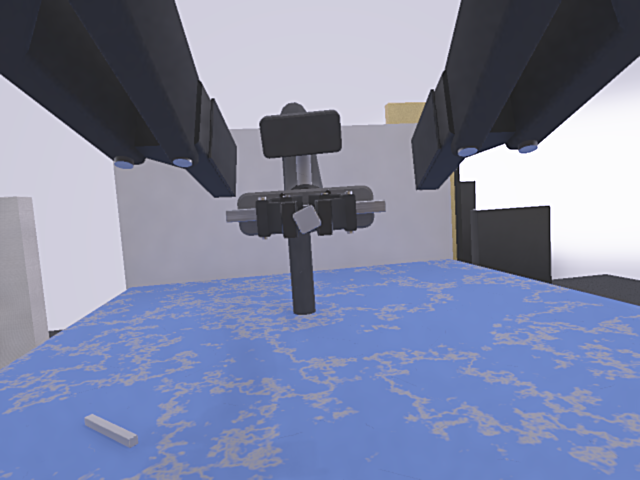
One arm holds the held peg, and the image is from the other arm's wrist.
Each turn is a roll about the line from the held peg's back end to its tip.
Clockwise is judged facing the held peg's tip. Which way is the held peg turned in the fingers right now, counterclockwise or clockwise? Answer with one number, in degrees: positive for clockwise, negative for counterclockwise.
-23
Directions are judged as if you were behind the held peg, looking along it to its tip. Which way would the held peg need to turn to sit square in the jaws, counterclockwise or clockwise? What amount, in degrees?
Counterclockwise, 23°
